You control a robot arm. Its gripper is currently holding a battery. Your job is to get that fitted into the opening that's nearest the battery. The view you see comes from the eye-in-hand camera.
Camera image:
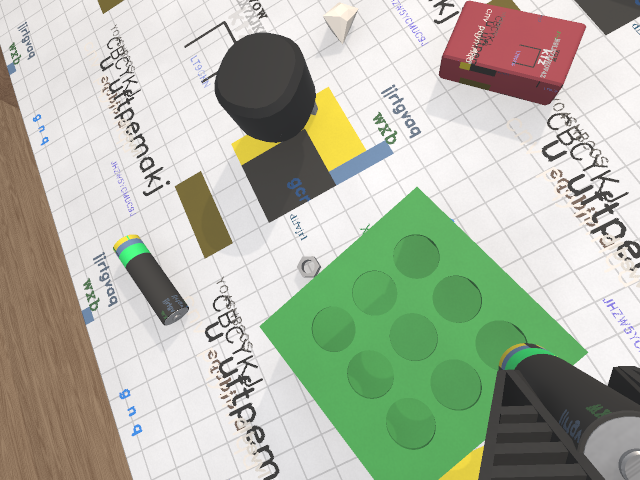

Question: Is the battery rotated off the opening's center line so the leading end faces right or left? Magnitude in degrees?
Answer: Right, 2°
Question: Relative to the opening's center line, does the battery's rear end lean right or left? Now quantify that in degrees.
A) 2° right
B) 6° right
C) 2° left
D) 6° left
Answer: C
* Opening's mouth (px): (501, 345)
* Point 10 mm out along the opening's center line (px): (509, 348)
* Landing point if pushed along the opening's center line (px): (497, 356)
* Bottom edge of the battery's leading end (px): (530, 399)
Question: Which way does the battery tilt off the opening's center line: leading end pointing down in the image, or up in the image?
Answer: Up
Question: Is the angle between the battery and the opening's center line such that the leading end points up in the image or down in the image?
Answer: Up
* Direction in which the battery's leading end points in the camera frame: [0.25, 0.09, 0.96]
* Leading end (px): (528, 371)
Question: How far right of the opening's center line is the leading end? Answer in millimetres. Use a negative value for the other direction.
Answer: -2
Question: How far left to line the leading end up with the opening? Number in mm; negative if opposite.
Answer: -2
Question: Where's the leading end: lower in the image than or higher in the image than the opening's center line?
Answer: Lower
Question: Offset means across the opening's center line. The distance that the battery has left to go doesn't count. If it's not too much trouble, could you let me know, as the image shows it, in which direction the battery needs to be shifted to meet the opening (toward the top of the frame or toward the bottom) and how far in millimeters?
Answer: Toward the top of the frame, 4 mm
